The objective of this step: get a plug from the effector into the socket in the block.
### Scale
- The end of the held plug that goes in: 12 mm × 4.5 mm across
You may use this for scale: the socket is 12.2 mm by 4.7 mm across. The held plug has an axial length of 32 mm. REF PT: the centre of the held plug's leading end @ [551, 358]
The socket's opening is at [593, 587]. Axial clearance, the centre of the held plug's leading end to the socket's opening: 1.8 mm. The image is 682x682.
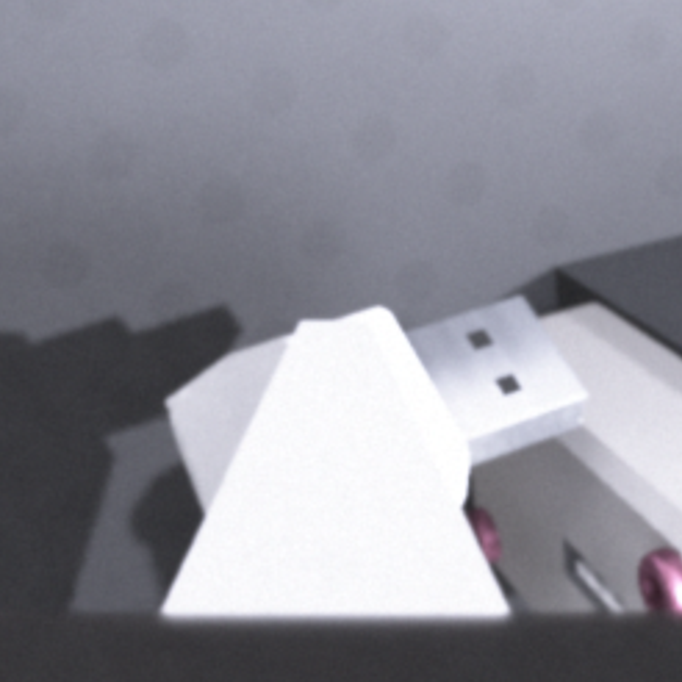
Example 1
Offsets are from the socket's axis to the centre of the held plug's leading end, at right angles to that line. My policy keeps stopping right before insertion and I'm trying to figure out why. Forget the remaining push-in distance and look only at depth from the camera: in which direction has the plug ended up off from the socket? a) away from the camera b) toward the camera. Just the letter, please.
b

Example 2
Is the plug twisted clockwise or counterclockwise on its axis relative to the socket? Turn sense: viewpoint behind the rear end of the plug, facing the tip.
Clockwise

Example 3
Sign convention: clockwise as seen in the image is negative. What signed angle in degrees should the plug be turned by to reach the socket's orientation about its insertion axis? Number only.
25.7

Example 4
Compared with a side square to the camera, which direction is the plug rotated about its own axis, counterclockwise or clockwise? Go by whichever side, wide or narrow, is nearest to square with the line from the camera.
Counterclockwise

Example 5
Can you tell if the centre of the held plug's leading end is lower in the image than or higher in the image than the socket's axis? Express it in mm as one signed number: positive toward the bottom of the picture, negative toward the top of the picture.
-20.5

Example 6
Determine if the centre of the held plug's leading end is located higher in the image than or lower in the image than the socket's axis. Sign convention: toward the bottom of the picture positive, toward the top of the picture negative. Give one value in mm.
-20.5
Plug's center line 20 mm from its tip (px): [332, 433]
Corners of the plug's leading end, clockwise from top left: [521, 293], [589, 393], [582, 427], [516, 327]
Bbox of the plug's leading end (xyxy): [516, 293, 589, 427]
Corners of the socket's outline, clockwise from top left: [562, 534], [625, 601], [625, 642], [564, 574]
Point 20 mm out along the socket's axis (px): [396, 655]
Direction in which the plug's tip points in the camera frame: [0.93, -0.32, 0.19]
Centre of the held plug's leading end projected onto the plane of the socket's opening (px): [570, 353]
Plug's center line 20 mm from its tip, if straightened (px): [329, 422]
